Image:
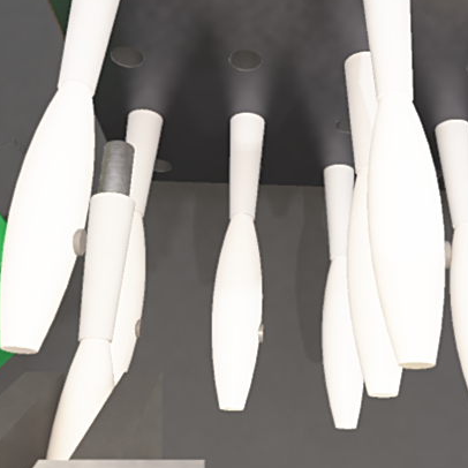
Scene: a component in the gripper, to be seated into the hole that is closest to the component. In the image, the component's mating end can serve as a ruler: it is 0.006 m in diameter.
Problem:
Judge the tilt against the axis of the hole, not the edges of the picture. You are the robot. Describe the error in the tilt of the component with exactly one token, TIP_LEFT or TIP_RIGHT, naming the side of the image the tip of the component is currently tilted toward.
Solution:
TIP_LEFT
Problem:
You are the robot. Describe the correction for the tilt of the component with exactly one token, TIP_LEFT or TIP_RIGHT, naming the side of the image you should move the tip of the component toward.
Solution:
TIP_RIGHT
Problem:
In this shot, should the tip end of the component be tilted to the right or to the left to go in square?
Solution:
It should be tilted to the right.
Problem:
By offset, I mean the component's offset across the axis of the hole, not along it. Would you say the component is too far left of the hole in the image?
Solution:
No
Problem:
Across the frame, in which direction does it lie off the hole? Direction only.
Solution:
right
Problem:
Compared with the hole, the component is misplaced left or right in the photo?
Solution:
Right
